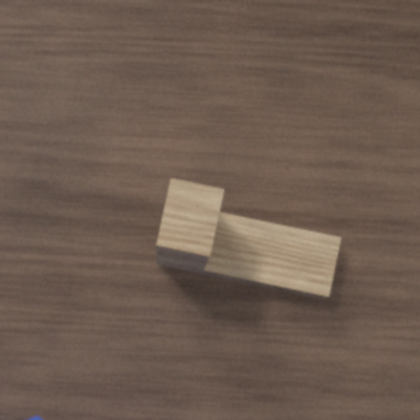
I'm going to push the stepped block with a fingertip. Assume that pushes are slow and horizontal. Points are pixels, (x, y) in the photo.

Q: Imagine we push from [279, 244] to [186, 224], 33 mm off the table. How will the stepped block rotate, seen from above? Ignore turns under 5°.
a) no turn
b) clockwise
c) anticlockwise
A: a
